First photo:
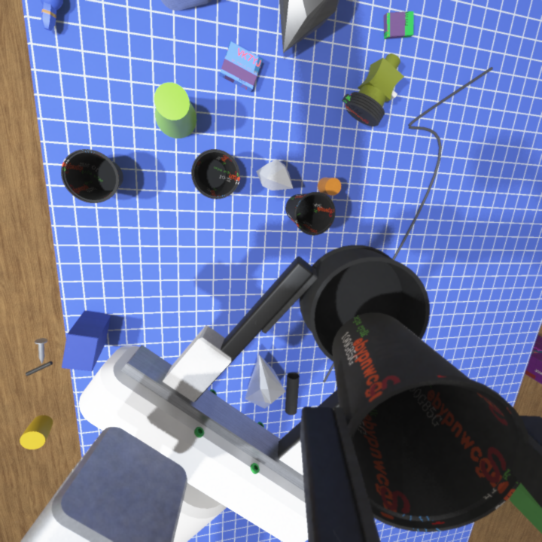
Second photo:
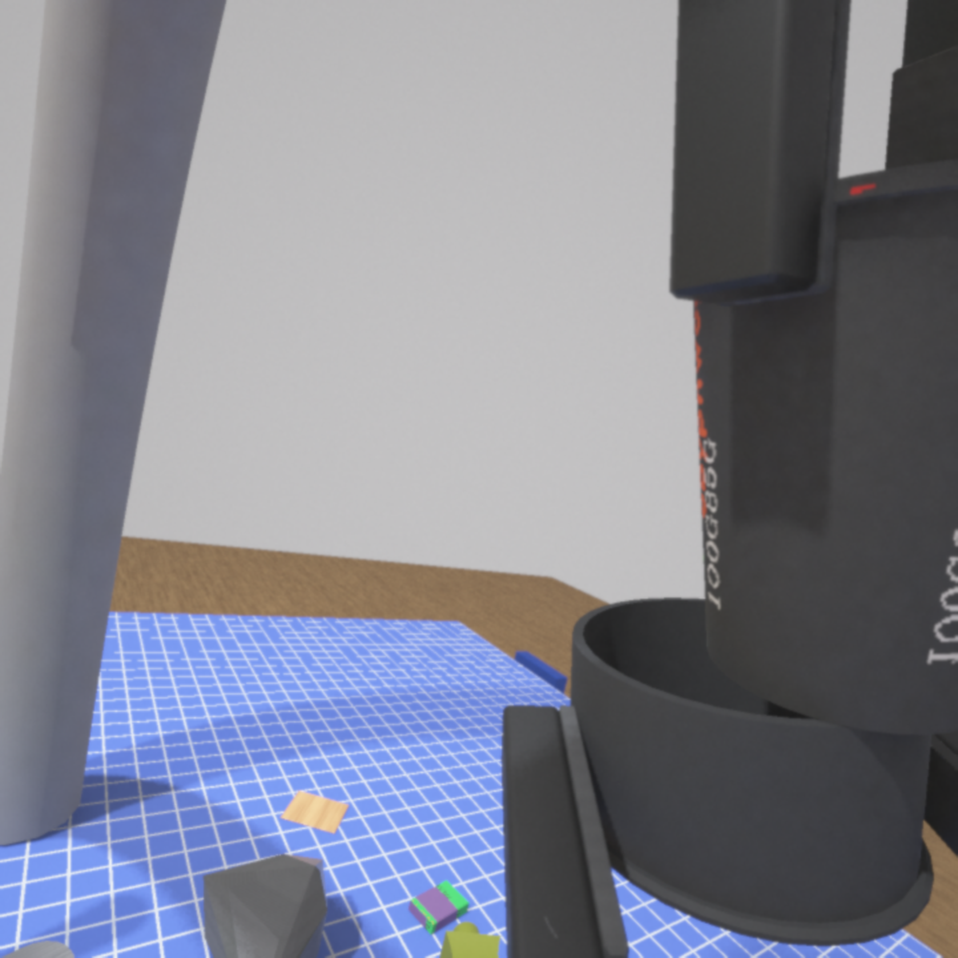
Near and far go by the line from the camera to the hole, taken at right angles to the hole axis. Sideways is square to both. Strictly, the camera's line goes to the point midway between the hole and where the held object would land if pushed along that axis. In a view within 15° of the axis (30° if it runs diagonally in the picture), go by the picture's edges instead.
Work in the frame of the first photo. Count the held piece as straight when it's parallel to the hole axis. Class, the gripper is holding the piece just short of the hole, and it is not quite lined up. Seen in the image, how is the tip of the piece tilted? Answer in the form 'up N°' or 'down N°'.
up 2°
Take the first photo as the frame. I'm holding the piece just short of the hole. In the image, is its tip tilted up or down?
Up
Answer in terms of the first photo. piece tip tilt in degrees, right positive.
4
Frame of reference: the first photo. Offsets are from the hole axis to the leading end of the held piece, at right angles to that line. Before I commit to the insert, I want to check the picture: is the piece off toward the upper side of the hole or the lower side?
It's off toward the lower side in the picture.
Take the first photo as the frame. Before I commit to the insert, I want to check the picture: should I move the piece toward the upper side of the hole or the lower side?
Move it toward the upper side in the picture.
